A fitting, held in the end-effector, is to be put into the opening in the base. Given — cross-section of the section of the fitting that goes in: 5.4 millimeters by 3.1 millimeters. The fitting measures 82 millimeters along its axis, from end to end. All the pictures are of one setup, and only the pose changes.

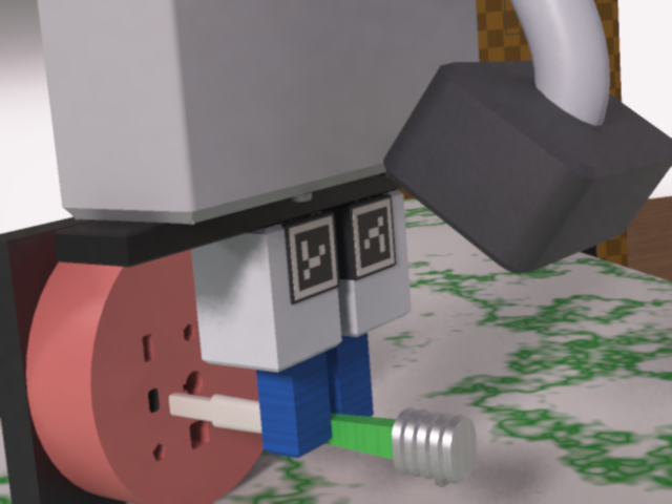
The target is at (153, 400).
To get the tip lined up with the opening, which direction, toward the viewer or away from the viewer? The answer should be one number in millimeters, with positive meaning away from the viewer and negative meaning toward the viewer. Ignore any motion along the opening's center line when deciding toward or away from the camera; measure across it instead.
0.0
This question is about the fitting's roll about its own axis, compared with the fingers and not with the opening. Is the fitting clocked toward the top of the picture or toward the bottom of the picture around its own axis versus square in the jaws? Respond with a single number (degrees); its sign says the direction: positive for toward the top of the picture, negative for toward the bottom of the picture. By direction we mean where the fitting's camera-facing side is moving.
0
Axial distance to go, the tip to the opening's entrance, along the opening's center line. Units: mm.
6.7 mm

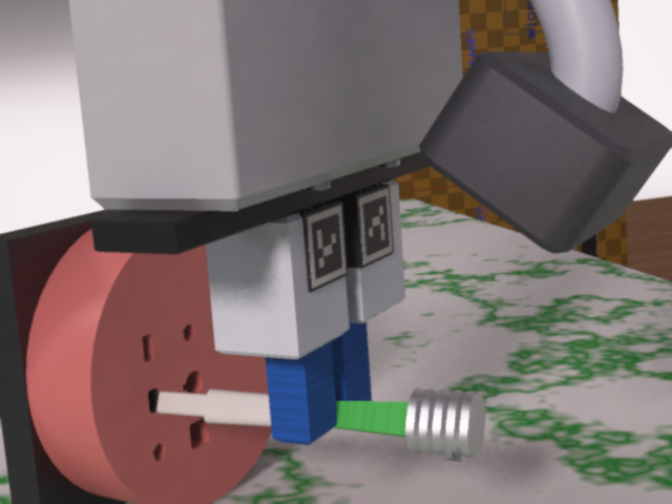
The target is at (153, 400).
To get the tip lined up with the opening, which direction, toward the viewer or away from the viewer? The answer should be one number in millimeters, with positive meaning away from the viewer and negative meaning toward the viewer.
2.8
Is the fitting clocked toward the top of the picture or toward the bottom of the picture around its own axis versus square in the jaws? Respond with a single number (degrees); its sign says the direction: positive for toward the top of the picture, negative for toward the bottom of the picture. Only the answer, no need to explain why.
27
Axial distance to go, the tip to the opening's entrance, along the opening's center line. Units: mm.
5.2 mm

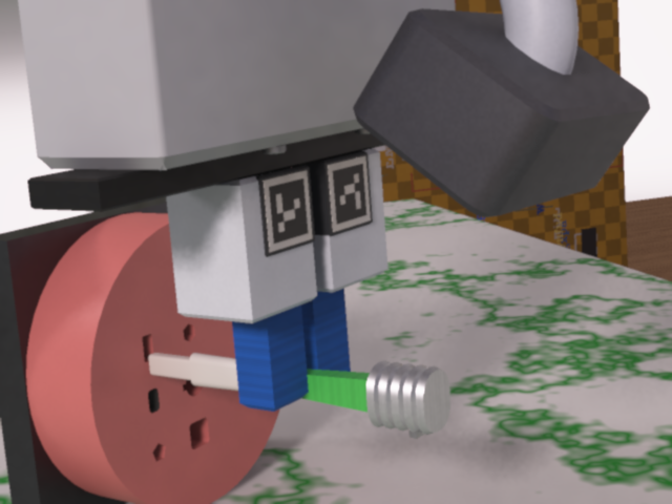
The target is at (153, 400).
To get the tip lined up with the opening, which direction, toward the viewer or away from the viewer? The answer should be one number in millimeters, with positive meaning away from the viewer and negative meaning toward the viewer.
2.8
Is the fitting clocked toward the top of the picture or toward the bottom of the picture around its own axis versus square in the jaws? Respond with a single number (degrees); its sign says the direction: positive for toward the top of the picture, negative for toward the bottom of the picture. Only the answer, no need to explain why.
0
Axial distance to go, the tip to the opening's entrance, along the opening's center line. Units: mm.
0.5 mm

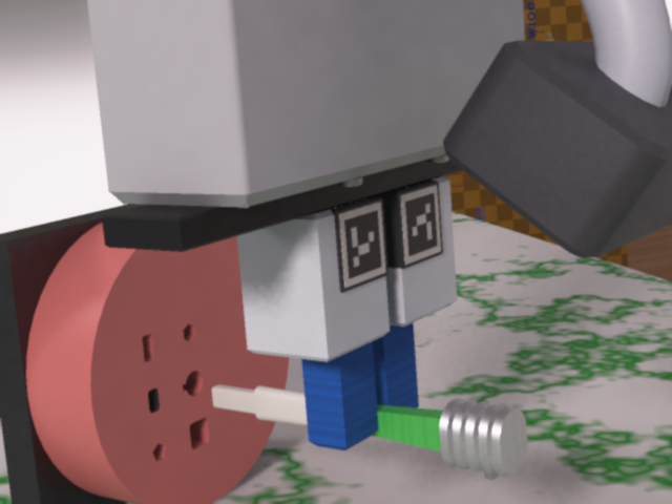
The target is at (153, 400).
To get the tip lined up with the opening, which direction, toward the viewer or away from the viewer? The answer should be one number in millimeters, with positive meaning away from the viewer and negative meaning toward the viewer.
-1.6
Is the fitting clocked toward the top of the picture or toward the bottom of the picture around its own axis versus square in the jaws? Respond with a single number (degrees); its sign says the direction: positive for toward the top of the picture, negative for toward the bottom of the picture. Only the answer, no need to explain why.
0
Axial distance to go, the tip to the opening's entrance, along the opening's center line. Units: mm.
18.7 mm

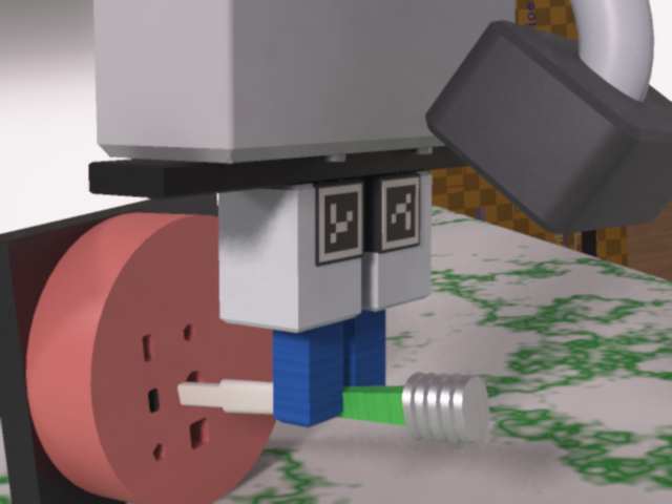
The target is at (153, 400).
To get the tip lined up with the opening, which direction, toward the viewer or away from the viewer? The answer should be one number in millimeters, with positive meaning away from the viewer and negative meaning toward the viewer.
1.3
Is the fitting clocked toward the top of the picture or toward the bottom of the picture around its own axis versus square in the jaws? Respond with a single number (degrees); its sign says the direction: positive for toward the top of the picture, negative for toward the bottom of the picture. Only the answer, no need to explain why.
-7
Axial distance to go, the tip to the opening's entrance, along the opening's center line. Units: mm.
10.4 mm

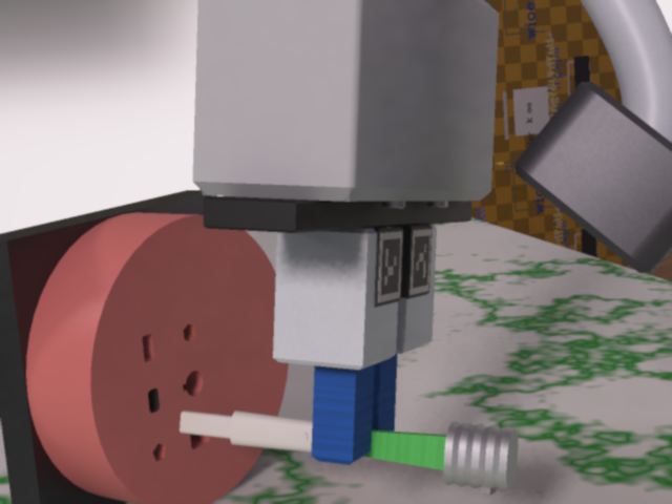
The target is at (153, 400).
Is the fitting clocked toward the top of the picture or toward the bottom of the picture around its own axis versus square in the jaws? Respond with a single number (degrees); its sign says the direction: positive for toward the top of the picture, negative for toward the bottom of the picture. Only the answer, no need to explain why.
5
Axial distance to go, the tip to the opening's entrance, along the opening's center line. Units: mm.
10.6 mm

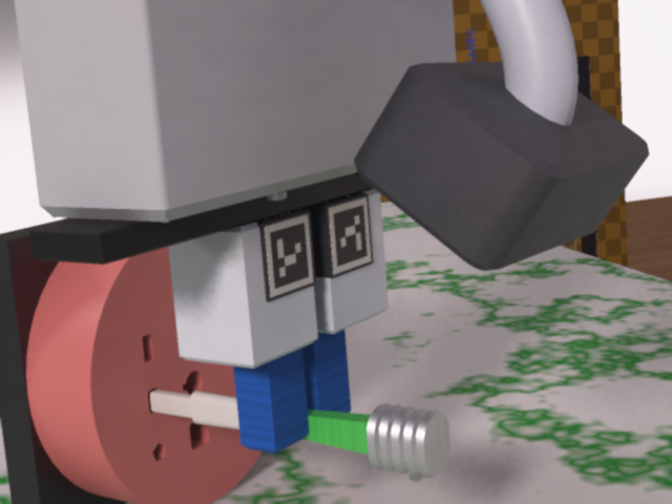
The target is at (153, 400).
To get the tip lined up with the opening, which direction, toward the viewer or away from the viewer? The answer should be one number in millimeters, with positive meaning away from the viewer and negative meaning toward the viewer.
0.0
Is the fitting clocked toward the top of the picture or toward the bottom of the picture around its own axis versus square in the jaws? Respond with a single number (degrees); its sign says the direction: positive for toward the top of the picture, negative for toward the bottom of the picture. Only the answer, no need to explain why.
0
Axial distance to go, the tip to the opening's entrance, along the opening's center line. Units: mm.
0.3 mm
